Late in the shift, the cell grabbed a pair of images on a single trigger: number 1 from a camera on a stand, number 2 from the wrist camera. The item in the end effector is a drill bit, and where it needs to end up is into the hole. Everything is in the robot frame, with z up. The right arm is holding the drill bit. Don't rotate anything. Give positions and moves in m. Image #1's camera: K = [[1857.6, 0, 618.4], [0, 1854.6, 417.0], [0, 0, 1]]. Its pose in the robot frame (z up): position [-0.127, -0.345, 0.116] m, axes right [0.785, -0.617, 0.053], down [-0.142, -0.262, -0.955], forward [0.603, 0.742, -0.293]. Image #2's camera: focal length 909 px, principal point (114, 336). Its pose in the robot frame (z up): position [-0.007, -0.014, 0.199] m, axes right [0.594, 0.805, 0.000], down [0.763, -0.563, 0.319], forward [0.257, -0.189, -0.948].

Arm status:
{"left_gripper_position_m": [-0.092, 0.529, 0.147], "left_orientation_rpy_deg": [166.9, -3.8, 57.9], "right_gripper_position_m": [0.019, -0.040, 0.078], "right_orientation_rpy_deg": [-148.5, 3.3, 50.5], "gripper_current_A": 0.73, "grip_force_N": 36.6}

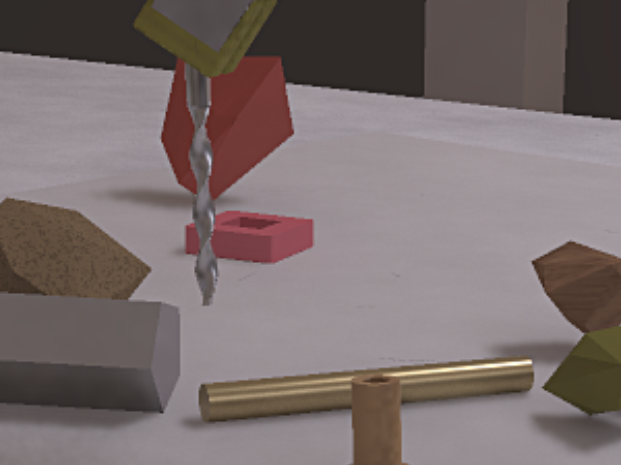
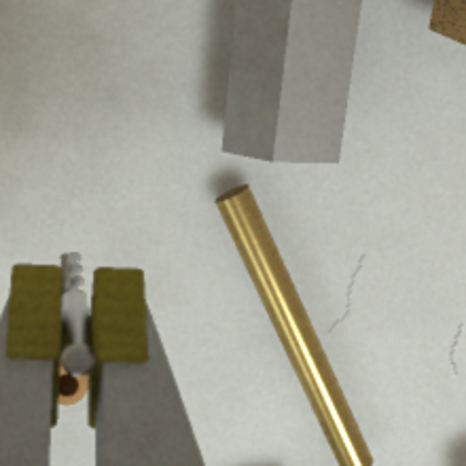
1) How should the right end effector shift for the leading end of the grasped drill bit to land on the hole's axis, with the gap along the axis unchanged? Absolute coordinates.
[0.043, -0.059, 0.079]

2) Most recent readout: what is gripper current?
0.73 A

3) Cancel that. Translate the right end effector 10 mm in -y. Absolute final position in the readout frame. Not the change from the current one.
[0.019, -0.050, 0.078]
